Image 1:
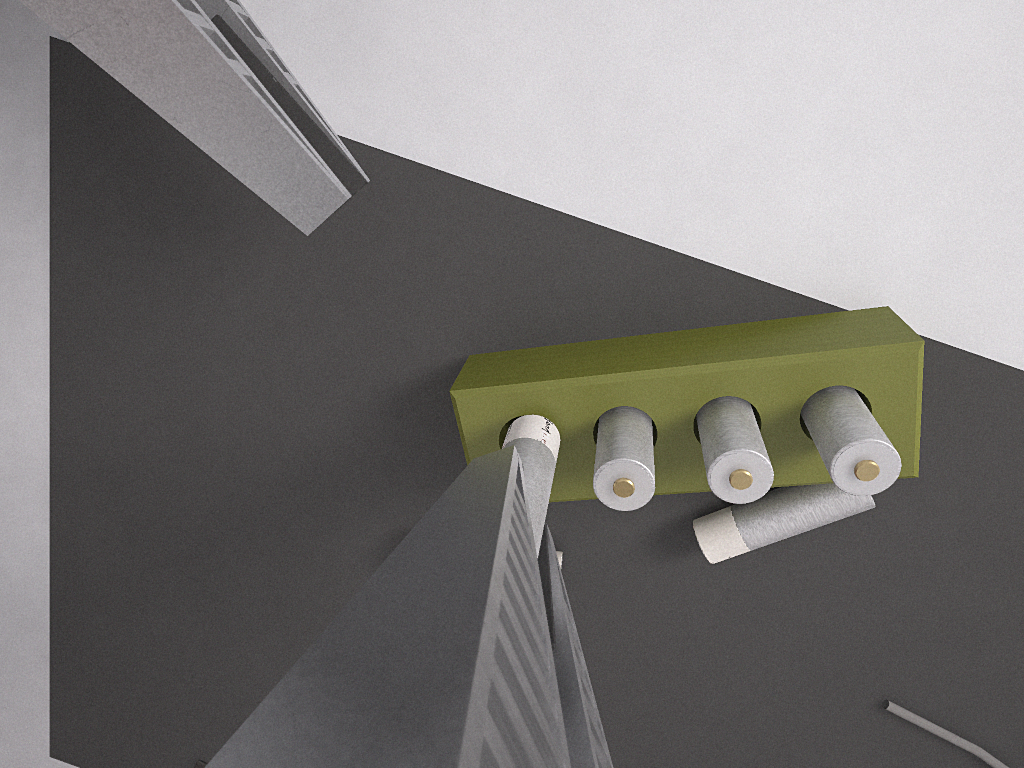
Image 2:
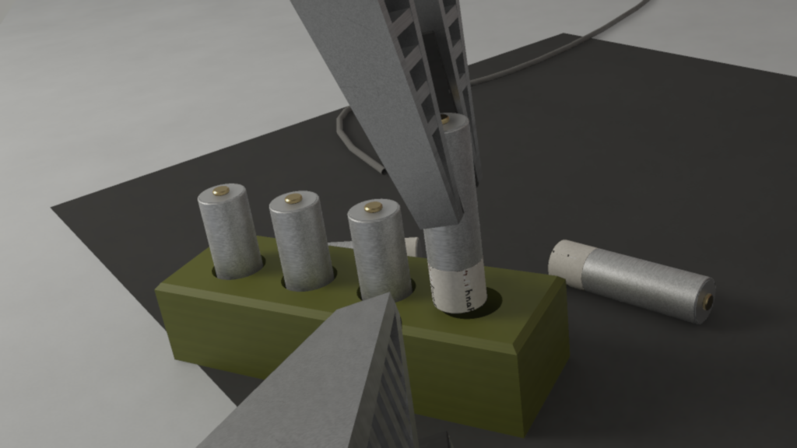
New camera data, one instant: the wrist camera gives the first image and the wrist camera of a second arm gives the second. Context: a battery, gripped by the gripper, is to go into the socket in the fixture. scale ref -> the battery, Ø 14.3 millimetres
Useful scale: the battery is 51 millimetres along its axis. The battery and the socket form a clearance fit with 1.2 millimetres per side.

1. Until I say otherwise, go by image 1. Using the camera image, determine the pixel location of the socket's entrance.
(529, 442)
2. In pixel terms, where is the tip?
(533, 437)
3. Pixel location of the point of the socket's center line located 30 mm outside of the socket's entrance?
(511, 506)
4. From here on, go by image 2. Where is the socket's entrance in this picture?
(471, 301)
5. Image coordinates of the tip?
(460, 299)
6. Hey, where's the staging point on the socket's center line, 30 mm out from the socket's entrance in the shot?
(459, 200)
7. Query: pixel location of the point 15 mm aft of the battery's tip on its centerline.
(454, 249)
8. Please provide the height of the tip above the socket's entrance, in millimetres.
1.8
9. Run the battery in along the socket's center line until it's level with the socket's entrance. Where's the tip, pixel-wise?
(460, 305)
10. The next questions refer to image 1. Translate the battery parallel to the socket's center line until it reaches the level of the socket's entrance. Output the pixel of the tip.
(534, 434)
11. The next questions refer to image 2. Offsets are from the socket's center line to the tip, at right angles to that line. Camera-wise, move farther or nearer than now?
Farther
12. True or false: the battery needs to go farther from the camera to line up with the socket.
True
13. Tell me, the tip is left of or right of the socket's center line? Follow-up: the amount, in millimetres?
2.8 mm left
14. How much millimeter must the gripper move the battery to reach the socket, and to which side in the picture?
2.8 mm to the right
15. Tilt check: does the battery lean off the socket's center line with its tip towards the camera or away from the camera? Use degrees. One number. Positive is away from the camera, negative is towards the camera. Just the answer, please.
0
